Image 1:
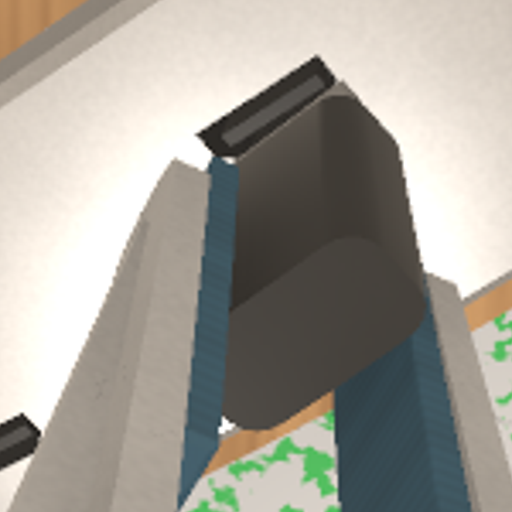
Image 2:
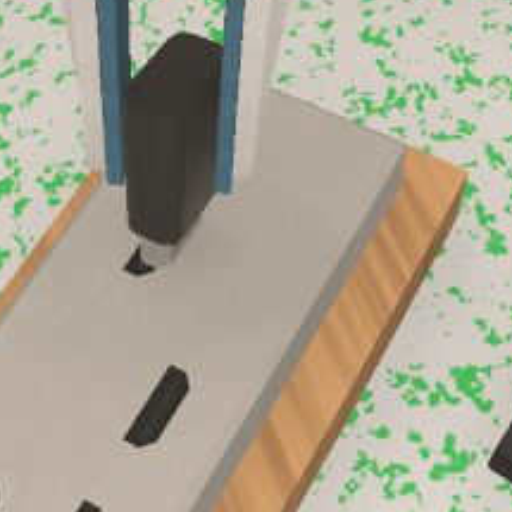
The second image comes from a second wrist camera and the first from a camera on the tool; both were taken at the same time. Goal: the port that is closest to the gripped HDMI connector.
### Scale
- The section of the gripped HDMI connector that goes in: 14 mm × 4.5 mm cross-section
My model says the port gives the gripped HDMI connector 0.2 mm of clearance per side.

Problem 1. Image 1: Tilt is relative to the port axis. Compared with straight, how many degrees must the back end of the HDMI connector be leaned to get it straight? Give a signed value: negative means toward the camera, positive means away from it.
+5.9°
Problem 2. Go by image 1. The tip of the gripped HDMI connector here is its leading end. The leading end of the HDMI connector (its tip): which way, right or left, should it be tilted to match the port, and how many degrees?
Right, 6.1°
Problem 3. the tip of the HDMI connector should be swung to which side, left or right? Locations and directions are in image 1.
right
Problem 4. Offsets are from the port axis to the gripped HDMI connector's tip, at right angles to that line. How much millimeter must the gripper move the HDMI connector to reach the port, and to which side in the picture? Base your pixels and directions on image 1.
3 mm to the left
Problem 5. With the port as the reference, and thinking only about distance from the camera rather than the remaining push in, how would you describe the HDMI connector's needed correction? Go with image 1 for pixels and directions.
Closer to the camera
